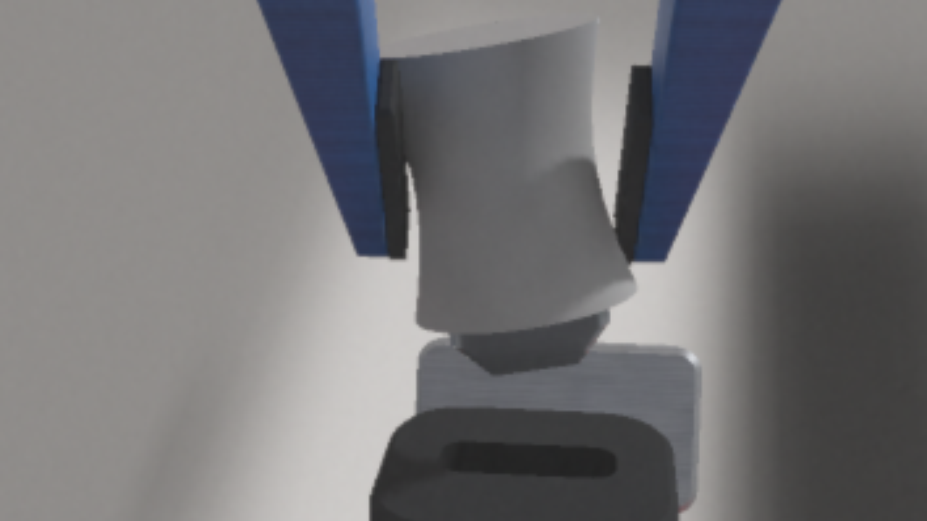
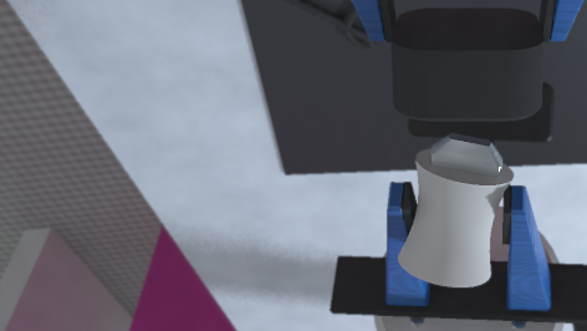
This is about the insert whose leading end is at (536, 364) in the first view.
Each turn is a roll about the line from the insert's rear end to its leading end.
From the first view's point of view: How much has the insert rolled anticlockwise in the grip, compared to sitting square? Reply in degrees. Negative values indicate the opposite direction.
0.0
